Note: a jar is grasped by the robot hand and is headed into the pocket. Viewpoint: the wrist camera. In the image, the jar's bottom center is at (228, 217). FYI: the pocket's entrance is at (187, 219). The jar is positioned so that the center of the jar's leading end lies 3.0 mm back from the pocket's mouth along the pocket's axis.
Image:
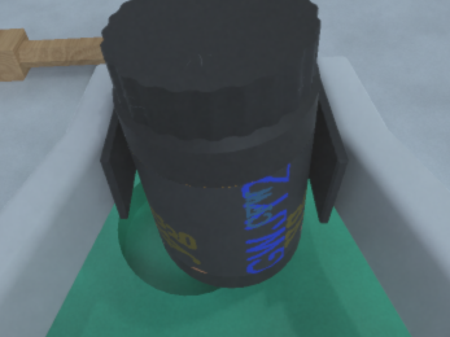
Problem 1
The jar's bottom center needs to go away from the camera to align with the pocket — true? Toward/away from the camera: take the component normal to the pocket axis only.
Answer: yes
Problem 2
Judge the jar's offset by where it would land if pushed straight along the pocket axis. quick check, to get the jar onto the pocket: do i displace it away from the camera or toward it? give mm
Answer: away from the camera, 1.3 mm
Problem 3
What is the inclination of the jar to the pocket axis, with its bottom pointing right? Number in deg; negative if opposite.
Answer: 3.4
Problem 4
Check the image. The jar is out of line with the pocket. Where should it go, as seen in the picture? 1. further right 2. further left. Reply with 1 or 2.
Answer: 2
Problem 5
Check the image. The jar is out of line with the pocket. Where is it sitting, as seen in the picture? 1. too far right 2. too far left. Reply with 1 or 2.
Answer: 1
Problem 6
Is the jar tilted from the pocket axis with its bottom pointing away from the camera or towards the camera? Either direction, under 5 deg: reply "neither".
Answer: neither
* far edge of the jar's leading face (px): (222, 165)
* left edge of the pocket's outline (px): (118, 222)
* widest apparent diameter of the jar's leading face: 129 px
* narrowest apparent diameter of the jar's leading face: 117 px
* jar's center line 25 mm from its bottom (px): (222, 171)
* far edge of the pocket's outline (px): (186, 162)
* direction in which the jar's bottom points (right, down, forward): [0.16, 0.75, 0.64]
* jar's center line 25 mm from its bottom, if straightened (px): (228, 171)
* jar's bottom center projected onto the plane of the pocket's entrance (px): (228, 221)
